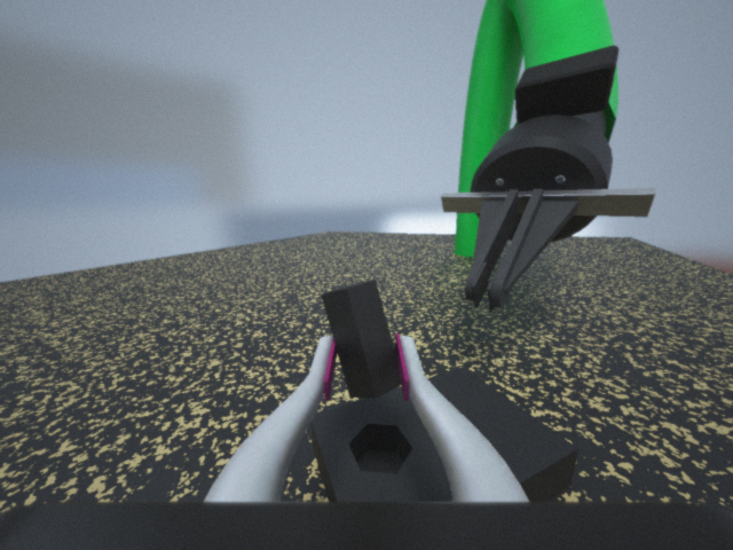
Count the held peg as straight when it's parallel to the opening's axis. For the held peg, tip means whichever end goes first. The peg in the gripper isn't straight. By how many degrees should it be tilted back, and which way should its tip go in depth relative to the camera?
12.9°, tip away from the camera
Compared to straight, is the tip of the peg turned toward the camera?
Yes
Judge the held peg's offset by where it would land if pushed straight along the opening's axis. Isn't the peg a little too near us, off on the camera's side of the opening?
Yes
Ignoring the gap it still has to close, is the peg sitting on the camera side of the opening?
Yes
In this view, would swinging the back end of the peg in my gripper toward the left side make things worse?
Yes
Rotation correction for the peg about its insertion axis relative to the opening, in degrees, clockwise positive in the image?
-23.7
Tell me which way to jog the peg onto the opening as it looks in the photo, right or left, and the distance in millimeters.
Right, 1 millimeter
